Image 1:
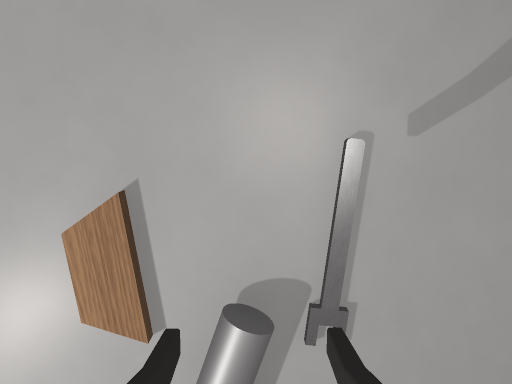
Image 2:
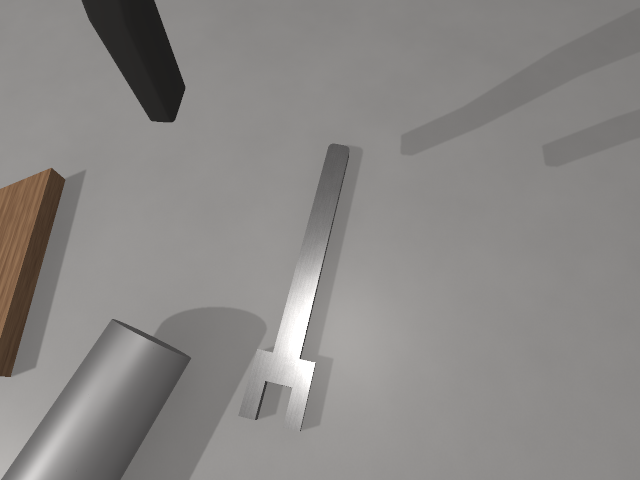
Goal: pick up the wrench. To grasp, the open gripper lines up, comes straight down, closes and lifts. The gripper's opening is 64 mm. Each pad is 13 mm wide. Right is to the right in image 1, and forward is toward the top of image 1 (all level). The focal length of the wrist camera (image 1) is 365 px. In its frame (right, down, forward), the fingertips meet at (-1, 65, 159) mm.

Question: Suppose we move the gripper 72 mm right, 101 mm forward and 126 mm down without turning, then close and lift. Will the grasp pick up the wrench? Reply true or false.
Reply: false

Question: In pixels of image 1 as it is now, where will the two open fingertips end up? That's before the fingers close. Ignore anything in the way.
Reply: (307, 121) and (394, 120)

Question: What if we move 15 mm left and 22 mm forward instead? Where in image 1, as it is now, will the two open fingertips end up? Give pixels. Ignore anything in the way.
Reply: (143, 293) and (292, 292)

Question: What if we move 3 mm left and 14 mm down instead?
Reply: (180, 325) and (315, 324)
